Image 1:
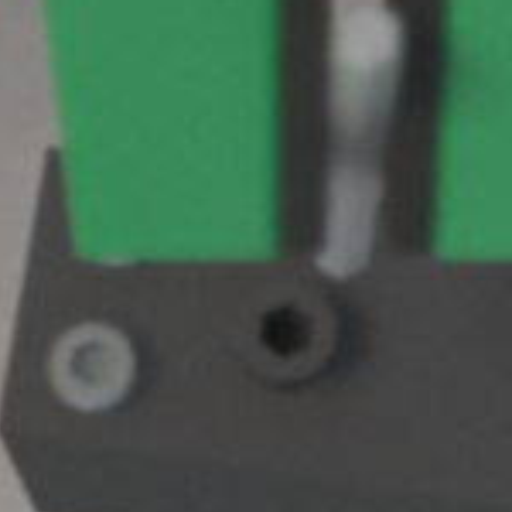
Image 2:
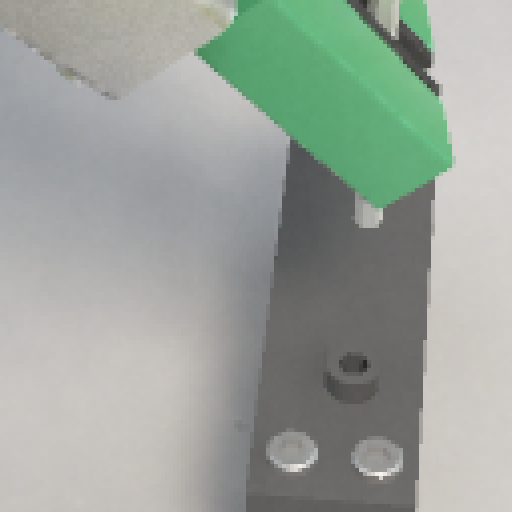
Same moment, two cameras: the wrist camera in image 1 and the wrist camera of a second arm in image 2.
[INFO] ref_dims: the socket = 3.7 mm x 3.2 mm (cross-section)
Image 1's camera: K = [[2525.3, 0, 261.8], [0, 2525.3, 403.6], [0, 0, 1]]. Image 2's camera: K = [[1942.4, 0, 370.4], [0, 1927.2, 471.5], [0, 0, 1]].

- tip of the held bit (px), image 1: (341, 253)
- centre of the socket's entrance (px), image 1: (286, 330)
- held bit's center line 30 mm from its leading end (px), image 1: (365, 59)
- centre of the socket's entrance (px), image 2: (353, 363)
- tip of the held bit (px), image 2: (367, 220)
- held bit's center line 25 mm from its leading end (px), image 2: (381, 36)
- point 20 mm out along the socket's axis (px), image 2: (362, 240)
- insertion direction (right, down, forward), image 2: [-0.05, 0.61, 0.79]
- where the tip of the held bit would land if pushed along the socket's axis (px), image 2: (358, 345)
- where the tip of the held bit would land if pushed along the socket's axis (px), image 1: (329, 343)
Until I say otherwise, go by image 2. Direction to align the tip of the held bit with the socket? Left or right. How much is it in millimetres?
left, 0.4 mm
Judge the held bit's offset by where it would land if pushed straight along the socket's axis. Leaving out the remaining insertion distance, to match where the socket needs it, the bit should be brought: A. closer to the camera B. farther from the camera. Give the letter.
A
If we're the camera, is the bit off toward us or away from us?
away from us
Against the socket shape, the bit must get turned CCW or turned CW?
CW
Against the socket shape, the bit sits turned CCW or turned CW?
CCW
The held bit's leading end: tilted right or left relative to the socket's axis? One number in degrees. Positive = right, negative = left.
0.0
